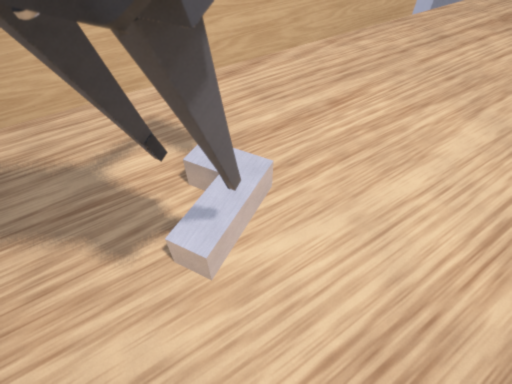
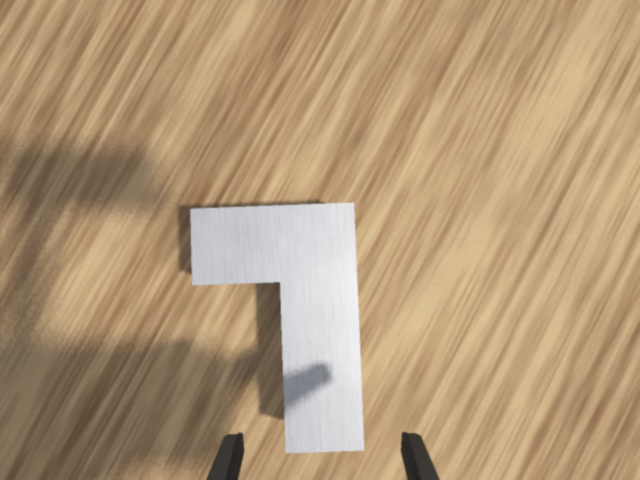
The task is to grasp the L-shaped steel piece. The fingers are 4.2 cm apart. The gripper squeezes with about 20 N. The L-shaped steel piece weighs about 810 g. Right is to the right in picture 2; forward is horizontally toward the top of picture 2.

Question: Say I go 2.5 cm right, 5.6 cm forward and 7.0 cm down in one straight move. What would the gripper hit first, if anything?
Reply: The L-shaped steel piece
